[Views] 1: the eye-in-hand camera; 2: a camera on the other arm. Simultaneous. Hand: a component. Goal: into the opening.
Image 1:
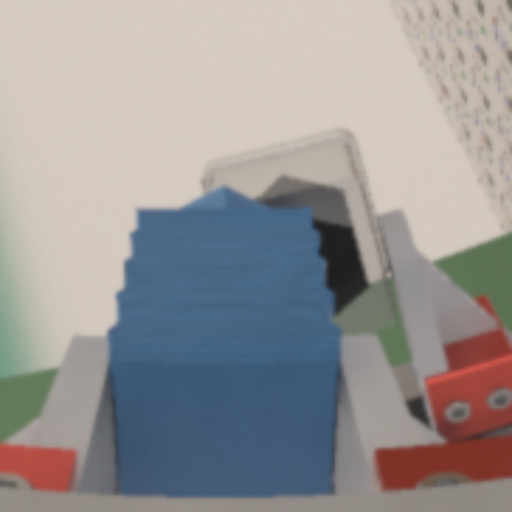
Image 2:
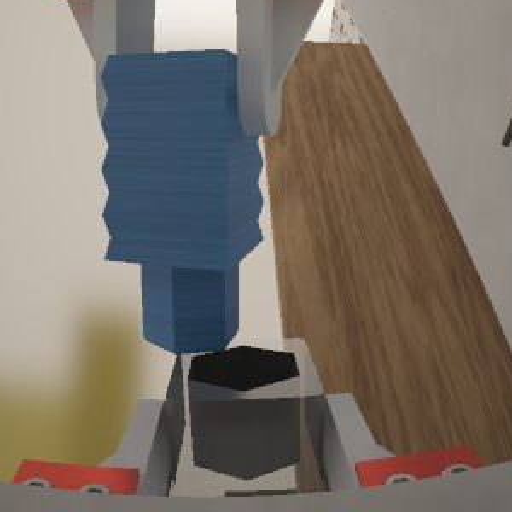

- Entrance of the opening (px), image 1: (302, 273)
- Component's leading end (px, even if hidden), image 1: (224, 238)
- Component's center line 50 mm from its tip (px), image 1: (225, 421)
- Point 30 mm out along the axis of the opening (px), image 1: (313, 364)
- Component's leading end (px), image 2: (192, 337)
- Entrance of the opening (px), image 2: (243, 366)
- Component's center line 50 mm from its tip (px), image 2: (188, 91)
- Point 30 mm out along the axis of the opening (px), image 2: (238, 210)
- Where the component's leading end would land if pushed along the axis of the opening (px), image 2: (192, 348)
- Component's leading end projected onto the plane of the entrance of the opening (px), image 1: (224, 232)
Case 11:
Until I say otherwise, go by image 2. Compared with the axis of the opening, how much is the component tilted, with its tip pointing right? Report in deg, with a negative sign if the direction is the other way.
-1
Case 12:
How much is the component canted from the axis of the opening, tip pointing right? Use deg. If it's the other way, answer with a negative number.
-1
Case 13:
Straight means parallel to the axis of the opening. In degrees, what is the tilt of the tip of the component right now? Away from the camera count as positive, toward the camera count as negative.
+2°
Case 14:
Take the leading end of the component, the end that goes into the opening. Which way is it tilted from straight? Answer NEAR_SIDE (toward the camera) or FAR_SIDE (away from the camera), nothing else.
FAR_SIDE
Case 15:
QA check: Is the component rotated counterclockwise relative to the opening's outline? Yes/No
No
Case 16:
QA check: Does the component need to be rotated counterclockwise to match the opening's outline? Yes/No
Yes
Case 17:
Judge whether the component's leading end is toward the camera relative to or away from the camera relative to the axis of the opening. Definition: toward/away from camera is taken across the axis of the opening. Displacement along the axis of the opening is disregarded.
Away
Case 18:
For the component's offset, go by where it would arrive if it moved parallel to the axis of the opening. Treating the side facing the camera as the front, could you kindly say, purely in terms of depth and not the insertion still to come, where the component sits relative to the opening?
Behind it
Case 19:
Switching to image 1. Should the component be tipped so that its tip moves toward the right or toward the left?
Its tip should move toward the right.
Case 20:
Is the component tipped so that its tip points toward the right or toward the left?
Its tip points toward the left.
